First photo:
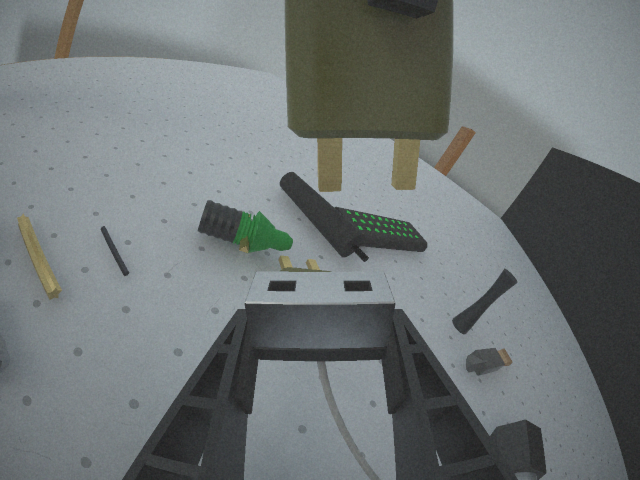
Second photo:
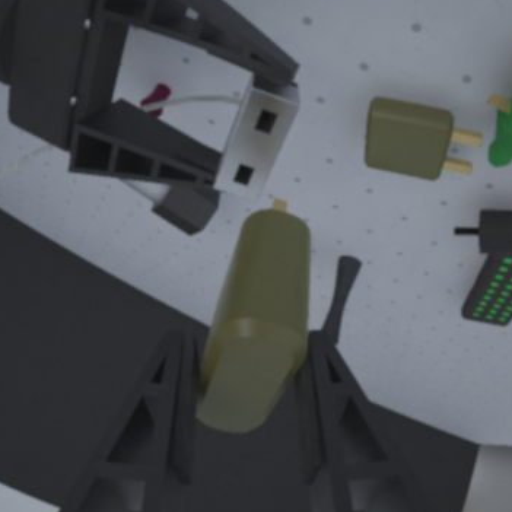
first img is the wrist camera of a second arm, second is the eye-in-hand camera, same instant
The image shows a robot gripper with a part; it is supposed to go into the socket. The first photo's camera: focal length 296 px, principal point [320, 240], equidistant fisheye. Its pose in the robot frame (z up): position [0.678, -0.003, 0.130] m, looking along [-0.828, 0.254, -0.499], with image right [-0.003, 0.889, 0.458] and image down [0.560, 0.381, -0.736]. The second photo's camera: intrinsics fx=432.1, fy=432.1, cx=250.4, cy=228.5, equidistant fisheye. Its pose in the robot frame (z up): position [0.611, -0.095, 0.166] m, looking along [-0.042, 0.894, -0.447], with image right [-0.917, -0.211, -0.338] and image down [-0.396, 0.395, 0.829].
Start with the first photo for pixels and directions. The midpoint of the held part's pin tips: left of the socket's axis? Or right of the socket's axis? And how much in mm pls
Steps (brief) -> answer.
Tip at [367, 188], socket at [319, 285]
Gap along the axis ≈ 26.0 mm
Pushed straight in, it lands at [362, 267]
Its miss has a component of 41.4 px right
Scale that way ≈ 3.27 px/mm
Offset = 41.4 / 3.27 = 12.7 mm
So: right, 12.7 mm

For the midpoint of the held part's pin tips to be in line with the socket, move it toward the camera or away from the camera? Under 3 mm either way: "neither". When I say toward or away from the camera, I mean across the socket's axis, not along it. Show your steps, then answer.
The first photo: tip at [367, 188], socket at [319, 285]
The second photo: tip at [267, 235], socket at [254, 149]
Let g be the gap along the axis, d the offset away from the first photo's camera, and s the offset to the right in the first photo
s ≈ 12.7 mm
In the first photo it looks 27.5 mm out along the axis: 0.83 g + 0.55 d - 0.05 s = 27.5
In the second photo it looks 6.6 mm across the axis (right is positive): 0.94 d - 0.35 s = 6.6
Solving: g = 26.1 mm, d = 11.7 mm
So: toward

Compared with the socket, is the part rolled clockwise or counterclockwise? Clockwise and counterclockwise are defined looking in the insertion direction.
counterclockwise

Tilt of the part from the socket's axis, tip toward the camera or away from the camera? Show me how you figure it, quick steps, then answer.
If it were straight, the part would be seen about 76° from end-on
It's seen about 70° from end-on
Its tail end leans 76 - 70 = 6° toward the camera, so its tip points away from the camera
So: away

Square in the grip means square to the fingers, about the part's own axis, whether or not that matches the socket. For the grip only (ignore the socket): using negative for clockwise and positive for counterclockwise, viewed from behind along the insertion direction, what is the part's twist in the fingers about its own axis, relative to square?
-15°
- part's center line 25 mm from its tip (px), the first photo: [370, 101]
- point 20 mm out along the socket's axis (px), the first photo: [319, 221]
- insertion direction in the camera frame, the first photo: [0.00, 0.91, 0.42]
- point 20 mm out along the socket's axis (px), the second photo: [251, 179]
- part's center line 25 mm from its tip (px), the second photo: [258, 290]
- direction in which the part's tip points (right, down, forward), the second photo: [0.13, -0.58, 0.81]
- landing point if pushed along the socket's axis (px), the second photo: [269, 190]

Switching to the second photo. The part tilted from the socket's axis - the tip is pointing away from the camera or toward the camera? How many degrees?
away, 2 deg

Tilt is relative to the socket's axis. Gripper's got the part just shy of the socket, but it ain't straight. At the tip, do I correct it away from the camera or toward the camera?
Toward
